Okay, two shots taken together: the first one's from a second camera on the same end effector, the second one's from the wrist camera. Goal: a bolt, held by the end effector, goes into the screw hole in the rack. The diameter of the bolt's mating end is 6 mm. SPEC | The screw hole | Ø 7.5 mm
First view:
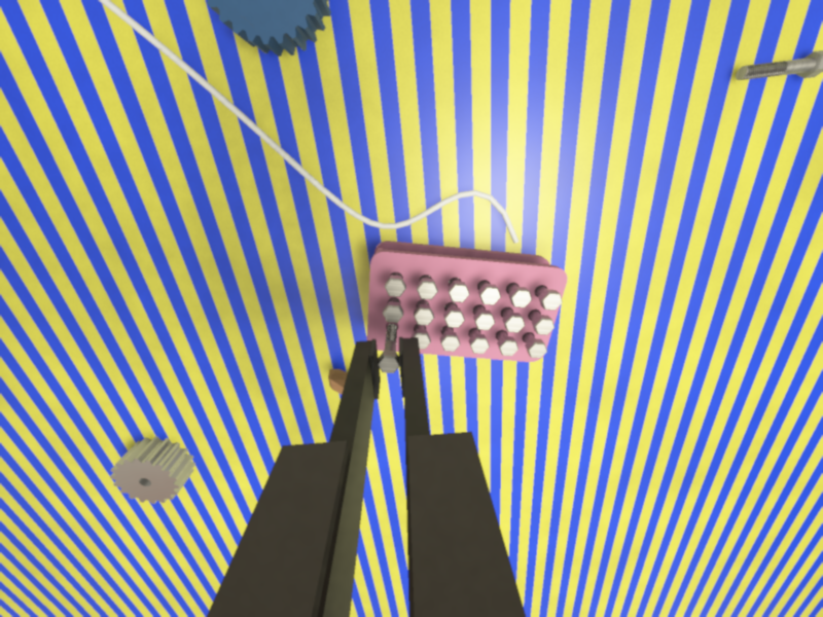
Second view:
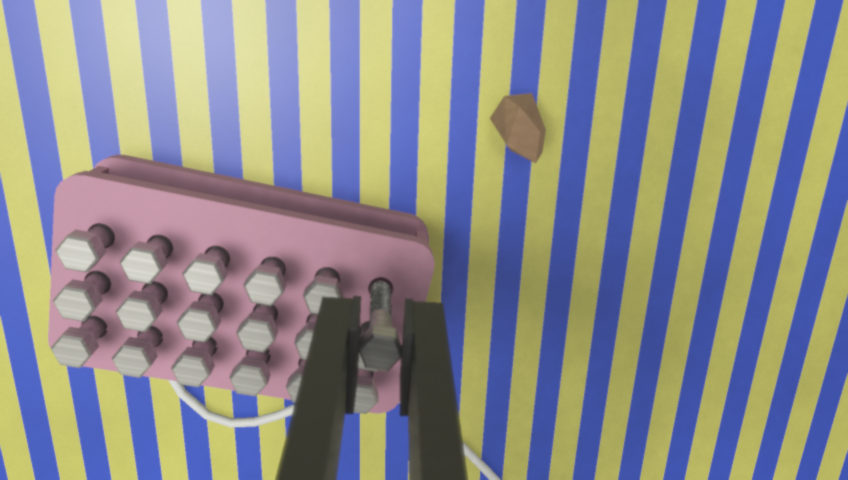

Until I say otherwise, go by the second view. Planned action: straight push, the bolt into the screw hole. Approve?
Yes. It's lined up and straight, so slide it straight in.
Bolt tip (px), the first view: [392, 328]
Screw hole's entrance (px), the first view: [392, 326]
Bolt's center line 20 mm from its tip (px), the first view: [390, 346]
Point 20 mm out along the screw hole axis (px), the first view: [390, 344]
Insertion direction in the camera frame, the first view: [-0.02, -0.40, 0.92]
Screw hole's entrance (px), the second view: [380, 288]
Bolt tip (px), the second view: [380, 289]
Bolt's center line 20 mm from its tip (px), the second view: [380, 321]
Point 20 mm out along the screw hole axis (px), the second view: [380, 319]
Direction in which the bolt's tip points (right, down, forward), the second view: [-0.06, -0.33, 0.94]
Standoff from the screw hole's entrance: 1 mm
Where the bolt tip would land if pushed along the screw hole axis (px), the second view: [380, 288]
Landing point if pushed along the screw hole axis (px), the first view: [392, 326]
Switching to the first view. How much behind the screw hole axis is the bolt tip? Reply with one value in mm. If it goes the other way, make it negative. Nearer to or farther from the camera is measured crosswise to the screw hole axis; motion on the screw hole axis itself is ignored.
0
